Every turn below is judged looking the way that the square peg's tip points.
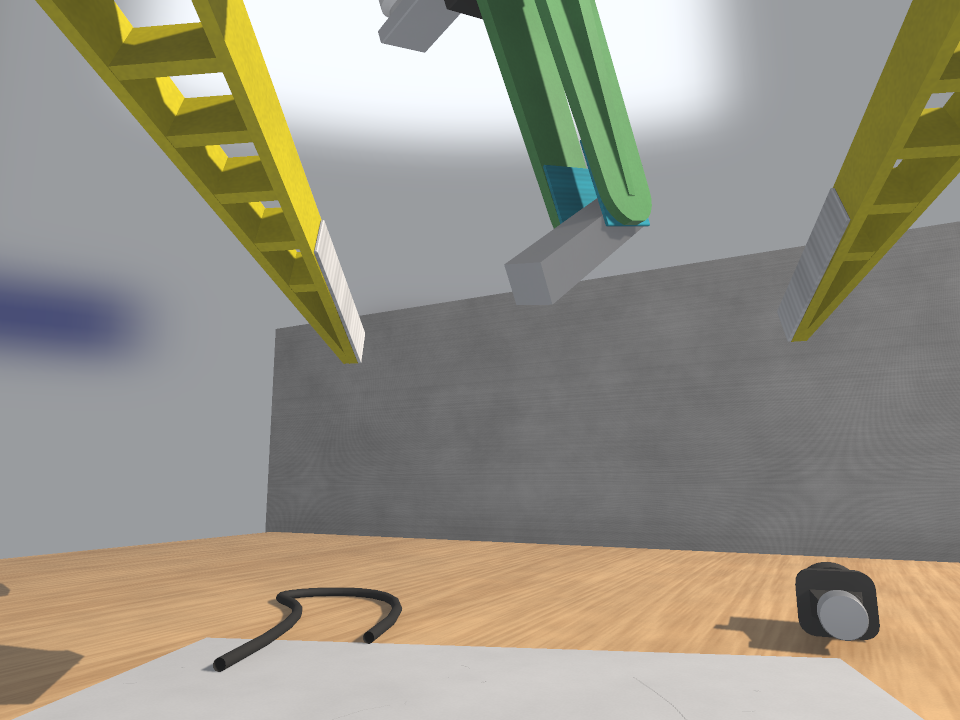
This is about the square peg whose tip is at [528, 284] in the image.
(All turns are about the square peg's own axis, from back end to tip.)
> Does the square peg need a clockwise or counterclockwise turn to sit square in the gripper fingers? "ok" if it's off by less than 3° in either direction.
clockwise
